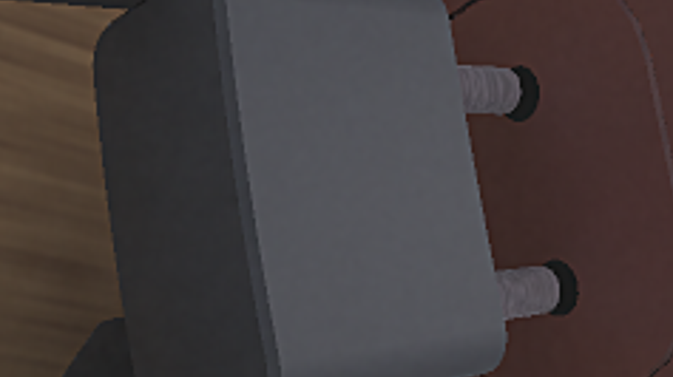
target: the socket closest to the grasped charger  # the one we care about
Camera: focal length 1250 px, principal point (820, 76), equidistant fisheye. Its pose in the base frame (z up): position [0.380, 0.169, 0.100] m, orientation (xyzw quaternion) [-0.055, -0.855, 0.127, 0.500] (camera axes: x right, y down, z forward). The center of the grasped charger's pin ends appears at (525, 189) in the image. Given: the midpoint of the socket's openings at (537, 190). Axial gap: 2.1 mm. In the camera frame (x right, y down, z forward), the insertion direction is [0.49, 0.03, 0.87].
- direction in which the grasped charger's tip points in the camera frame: [0.49, 0.03, 0.87]
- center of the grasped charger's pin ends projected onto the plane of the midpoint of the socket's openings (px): (540, 188)
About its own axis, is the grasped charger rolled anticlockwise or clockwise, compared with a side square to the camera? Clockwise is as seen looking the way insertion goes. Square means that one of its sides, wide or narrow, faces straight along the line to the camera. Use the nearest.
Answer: anticlockwise
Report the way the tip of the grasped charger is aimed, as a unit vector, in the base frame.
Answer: [-1.00, 0.00, -0.01]
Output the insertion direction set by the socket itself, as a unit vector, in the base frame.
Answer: [-1.00, 0.00, 0.00]
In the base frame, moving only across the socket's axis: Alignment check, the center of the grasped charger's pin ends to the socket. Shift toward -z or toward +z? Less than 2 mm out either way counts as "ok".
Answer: ok
